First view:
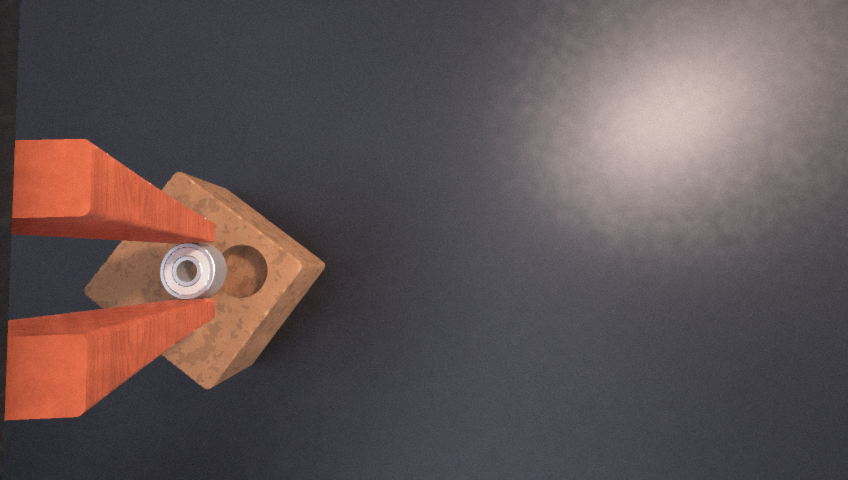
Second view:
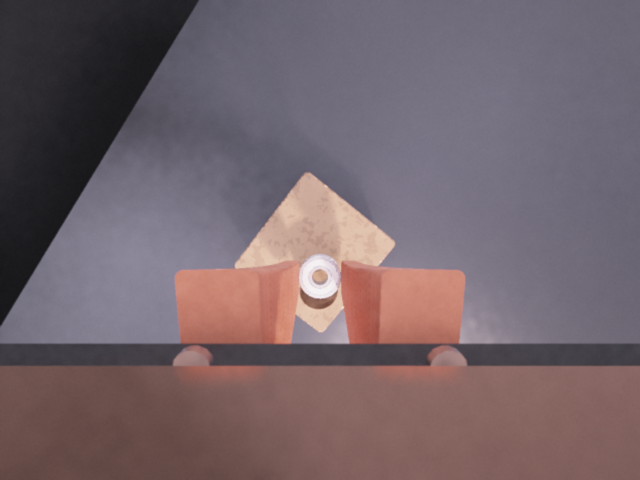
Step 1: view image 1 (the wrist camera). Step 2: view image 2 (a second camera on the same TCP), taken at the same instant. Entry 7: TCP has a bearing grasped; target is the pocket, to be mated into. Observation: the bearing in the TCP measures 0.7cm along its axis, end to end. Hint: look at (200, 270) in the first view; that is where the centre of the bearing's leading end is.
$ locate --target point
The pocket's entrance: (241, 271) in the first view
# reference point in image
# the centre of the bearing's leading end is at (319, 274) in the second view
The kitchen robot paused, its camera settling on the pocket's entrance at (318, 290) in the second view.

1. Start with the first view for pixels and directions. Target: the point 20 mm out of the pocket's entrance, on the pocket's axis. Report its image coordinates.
(209, 272)
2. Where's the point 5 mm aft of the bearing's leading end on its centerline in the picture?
(190, 270)
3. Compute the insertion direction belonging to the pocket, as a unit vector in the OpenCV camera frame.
[0.01, 0.06, 1.00]
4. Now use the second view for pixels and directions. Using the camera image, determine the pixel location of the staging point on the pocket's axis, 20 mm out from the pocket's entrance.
(318, 306)
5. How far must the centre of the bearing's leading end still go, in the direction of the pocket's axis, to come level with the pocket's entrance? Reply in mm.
7.3 mm
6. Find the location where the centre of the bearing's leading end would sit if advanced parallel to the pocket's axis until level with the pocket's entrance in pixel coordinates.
(319, 270)
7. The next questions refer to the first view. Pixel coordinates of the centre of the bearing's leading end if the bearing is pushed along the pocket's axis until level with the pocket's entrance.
(212, 270)
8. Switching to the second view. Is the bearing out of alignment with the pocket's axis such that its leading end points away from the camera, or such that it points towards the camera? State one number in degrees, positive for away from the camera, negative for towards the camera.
+3
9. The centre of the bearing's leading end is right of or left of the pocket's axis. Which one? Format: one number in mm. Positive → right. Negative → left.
+0.6
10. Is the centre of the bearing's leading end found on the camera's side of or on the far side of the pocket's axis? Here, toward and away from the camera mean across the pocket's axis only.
camera's side
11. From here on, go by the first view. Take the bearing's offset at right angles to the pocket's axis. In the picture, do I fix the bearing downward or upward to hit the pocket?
Fix it downward in the picture.
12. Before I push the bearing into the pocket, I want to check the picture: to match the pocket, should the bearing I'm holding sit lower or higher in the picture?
lower
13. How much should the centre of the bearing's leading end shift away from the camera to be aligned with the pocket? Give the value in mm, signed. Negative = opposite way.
-10.4
